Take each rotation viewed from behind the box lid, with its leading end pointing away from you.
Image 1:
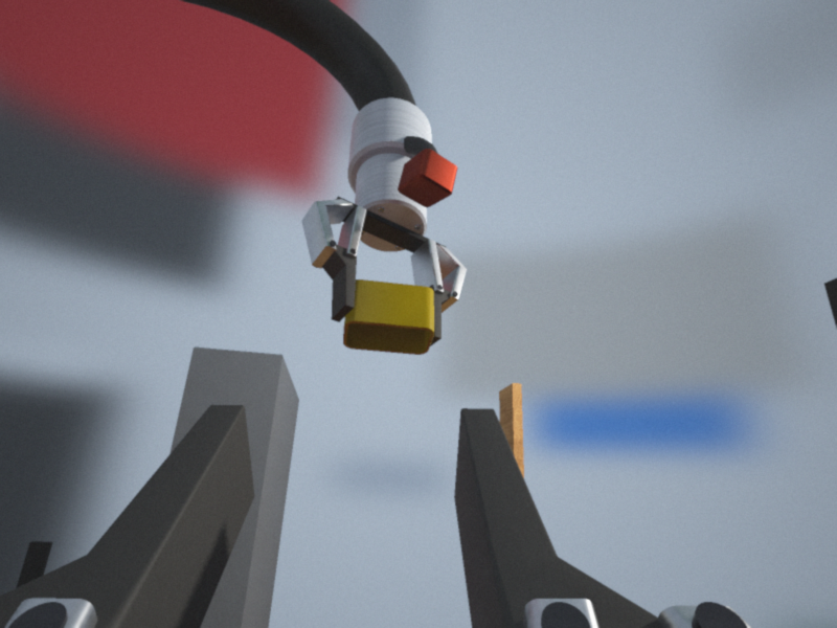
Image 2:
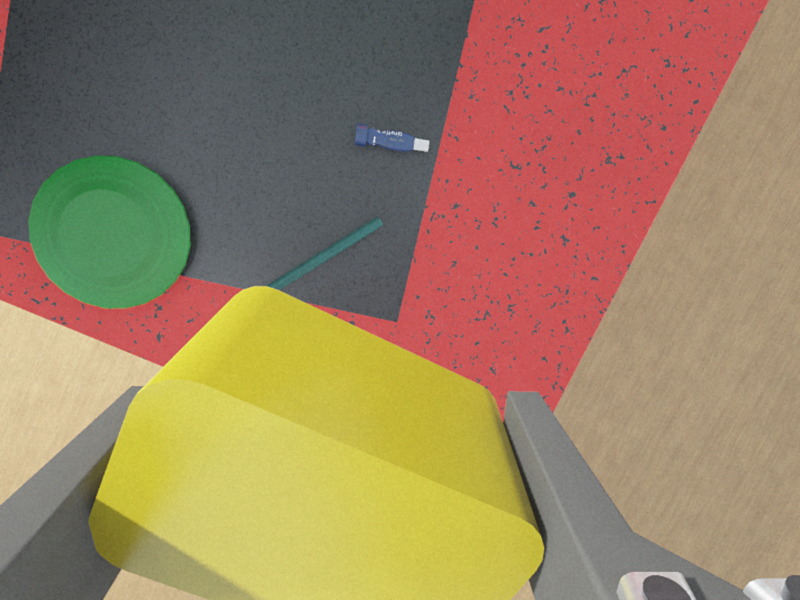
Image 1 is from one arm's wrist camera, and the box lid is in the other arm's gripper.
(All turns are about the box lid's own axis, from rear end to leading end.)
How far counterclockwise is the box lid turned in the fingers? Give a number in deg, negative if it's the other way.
-25
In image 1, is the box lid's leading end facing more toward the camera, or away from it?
Toward
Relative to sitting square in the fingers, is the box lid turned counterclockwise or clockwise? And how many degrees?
Clockwise, 25°
